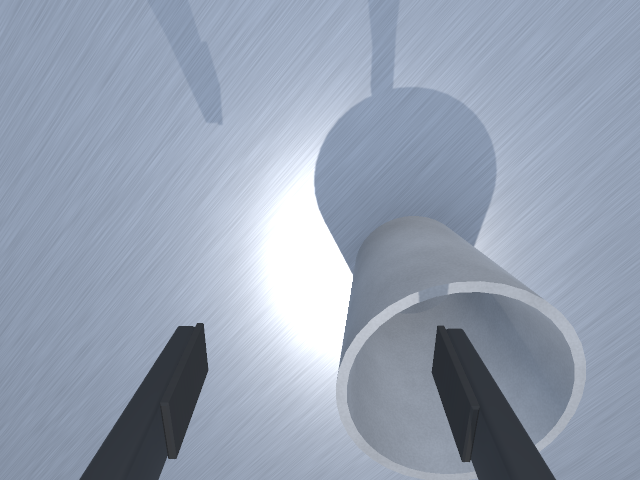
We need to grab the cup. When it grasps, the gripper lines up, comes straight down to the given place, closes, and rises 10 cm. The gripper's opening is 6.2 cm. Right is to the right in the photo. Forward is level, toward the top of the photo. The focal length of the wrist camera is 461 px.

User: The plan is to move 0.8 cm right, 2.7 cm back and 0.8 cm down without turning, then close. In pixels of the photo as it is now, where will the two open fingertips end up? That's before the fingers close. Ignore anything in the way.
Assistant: [246, 405] and [446, 407]

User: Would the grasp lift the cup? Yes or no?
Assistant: No

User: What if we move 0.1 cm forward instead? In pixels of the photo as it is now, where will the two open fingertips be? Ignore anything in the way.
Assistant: [207, 342] and [435, 345]

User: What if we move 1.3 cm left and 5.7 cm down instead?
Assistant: [208, 259] and [368, 260]

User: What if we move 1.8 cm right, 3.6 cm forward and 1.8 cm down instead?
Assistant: [275, 198] and [497, 200]

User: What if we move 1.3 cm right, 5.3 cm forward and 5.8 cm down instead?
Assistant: [268, 118] and [447, 120]

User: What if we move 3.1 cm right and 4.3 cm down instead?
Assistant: [321, 275] and [493, 277]

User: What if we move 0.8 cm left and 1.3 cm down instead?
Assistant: [188, 321] and [396, 323]

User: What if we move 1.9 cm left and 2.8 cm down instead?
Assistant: [168, 295] and [356, 297]
